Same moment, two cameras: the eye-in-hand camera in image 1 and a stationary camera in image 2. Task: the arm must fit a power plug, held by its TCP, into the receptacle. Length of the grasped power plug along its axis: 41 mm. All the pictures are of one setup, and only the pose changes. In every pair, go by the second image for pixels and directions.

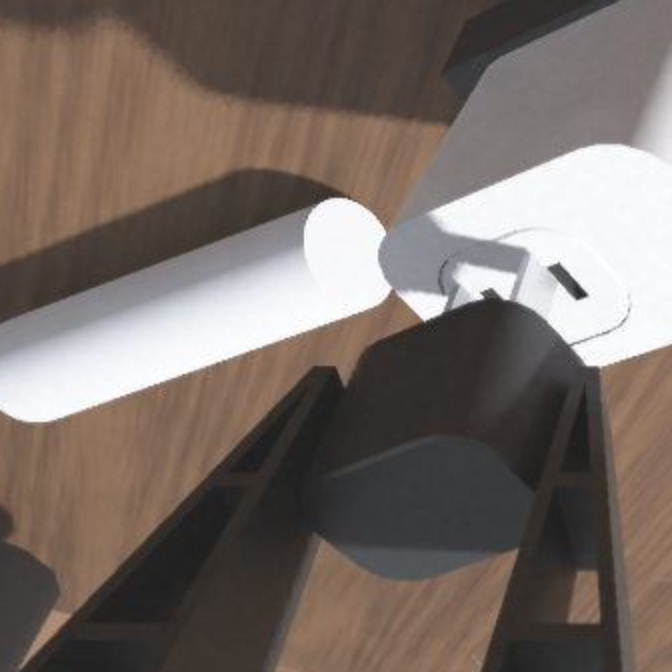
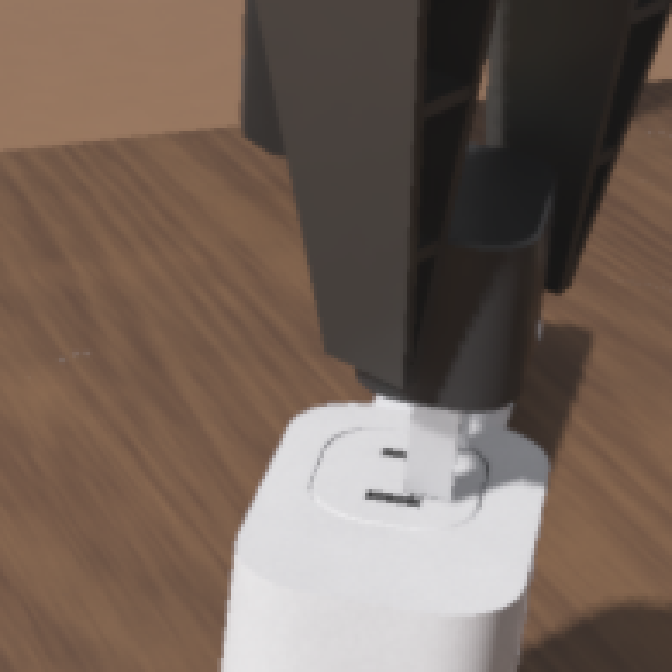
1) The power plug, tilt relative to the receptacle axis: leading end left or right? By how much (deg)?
right, 2 degrees
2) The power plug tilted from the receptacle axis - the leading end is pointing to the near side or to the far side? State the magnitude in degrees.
far side, 6 degrees
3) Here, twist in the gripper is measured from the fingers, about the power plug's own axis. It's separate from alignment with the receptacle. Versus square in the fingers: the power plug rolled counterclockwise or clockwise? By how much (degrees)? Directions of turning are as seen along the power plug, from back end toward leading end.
counterclockwise, 27 degrees
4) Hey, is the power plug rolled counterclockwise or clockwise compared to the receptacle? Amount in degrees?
clockwise, 1 degree
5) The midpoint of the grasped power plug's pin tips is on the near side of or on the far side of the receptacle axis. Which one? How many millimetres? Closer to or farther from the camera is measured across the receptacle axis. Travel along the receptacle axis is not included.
far side, 1.1 mm
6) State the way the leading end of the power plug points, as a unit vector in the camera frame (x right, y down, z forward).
[-0.13, 0.91, 0.39]

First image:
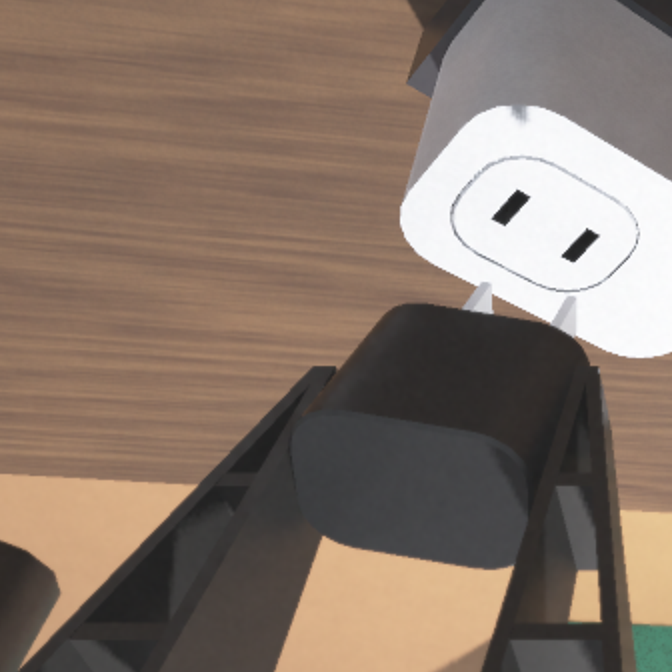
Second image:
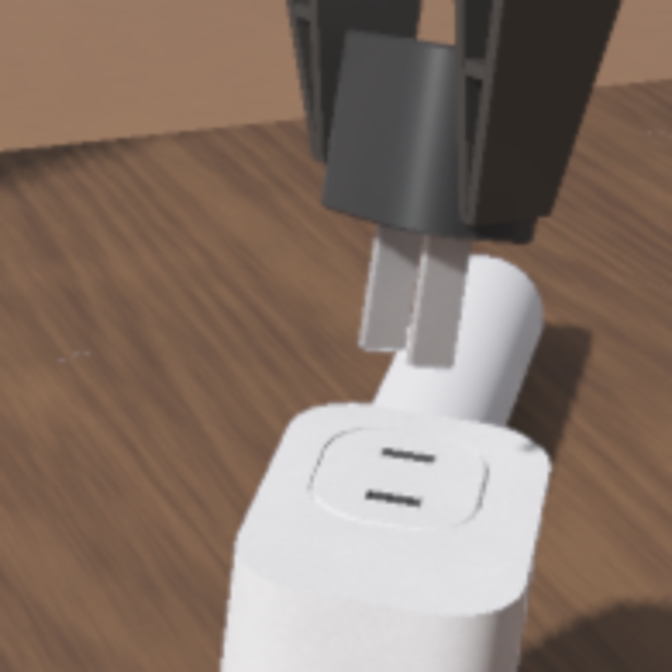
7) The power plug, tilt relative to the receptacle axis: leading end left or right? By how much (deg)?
left, 1 degree
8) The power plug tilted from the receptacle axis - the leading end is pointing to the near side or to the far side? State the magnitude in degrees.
near side, 16 degrees
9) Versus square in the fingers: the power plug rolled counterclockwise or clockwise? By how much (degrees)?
clockwise, 7 degrees
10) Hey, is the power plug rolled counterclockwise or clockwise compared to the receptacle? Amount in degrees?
counterclockwise, 35 degrees
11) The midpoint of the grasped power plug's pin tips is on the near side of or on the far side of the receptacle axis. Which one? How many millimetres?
far side, 0.2 mm
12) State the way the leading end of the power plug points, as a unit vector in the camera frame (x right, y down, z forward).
[-0.15, 0.99, 0.02]

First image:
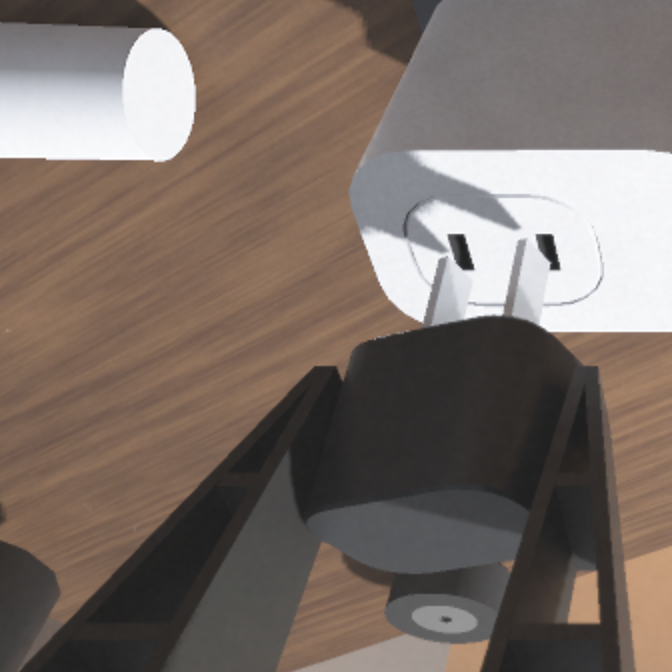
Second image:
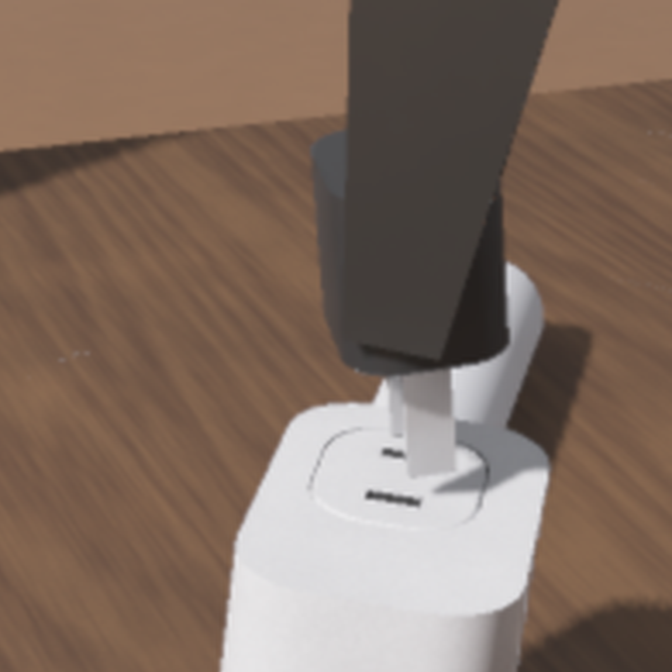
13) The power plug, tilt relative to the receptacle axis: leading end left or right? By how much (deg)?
right, 11 degrees
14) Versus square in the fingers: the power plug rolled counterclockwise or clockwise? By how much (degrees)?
counterclockwise, 19 degrees
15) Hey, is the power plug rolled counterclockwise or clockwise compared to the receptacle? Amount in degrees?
counterclockwise, 19 degrees
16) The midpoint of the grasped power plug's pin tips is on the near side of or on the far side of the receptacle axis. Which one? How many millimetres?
near side, 0.2 mm
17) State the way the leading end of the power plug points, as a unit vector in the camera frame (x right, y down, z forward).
[0.03, 0.95, 0.30]
